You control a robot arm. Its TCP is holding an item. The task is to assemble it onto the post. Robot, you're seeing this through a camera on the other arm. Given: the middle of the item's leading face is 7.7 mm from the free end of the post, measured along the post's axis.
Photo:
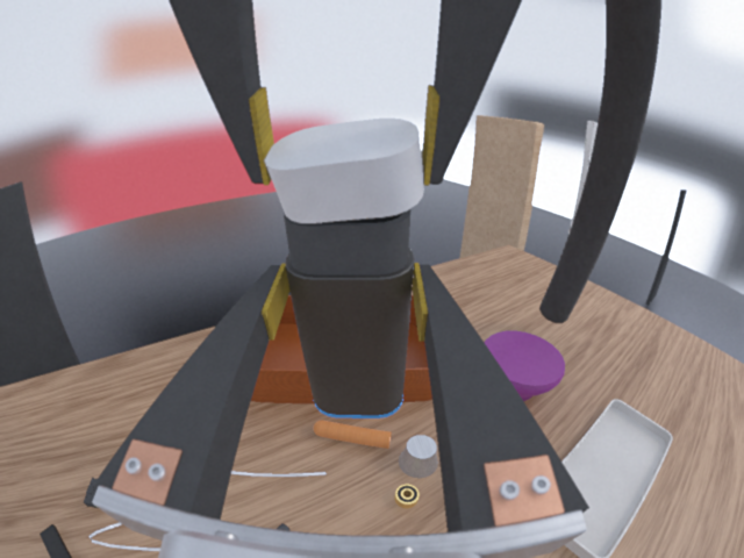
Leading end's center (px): (352, 193)
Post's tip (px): (346, 209)
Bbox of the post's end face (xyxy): [283, 195, 410, 225]
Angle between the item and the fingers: 9°
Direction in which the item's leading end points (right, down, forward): [0.14, 0.65, 0.75]
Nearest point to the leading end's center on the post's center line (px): (346, 191)
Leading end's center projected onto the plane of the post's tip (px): (352, 211)
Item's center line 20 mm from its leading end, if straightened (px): (350, 144)
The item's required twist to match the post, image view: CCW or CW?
CCW
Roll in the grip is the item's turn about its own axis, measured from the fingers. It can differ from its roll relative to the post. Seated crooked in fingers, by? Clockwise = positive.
+3°
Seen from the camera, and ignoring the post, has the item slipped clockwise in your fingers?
Yes
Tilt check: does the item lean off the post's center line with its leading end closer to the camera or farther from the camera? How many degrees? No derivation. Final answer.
Farther, 12°
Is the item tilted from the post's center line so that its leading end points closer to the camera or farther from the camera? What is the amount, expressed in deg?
Farther, 12°
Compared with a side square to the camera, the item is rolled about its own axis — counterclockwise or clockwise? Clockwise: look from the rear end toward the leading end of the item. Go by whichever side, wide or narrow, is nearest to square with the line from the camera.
Clockwise
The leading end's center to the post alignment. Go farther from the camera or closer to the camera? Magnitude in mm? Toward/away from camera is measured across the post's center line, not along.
Farther, 3 mm
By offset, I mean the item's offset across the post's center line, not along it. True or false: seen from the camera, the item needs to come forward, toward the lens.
False
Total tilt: 15°
